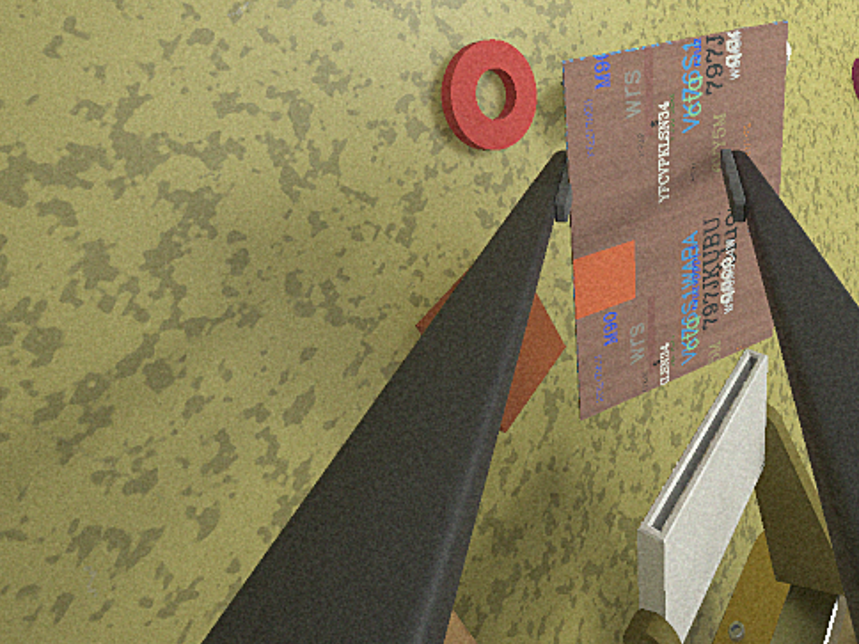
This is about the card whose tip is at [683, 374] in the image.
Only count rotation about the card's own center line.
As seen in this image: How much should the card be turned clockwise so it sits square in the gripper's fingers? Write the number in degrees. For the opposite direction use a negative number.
28
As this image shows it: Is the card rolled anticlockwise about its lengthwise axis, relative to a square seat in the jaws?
yes
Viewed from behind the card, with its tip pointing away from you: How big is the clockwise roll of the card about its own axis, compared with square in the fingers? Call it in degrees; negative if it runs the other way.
-28
